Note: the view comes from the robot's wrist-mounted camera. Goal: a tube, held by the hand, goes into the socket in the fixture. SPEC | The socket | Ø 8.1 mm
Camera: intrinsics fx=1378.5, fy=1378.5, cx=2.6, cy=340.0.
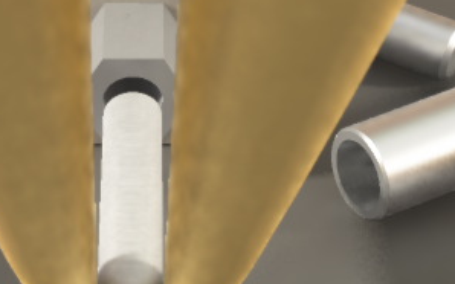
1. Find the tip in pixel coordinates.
[132, 115]
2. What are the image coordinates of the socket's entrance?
[132, 100]
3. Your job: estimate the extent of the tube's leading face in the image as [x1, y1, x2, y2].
[103, 92, 161, 137]
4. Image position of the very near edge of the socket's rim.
[132, 76]
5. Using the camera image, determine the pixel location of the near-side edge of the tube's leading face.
[132, 92]
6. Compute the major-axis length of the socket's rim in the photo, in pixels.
60 px
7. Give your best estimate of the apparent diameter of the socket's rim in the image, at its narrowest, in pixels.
47 px
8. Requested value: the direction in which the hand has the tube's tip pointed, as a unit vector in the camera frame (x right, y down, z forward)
[0.07, -0.75, 0.66]
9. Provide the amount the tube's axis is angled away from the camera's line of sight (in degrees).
39°
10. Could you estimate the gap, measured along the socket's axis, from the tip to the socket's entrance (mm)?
7.1 mm
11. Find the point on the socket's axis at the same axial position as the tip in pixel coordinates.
[132, 134]
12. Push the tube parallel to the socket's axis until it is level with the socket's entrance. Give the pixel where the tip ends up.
[132, 81]
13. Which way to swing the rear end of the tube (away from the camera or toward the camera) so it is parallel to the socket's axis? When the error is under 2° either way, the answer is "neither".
neither
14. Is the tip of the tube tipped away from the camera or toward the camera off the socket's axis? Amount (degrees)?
0°
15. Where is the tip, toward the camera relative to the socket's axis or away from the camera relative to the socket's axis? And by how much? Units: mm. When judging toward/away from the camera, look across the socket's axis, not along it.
Toward, 3.2 mm
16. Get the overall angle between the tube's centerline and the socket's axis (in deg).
0°
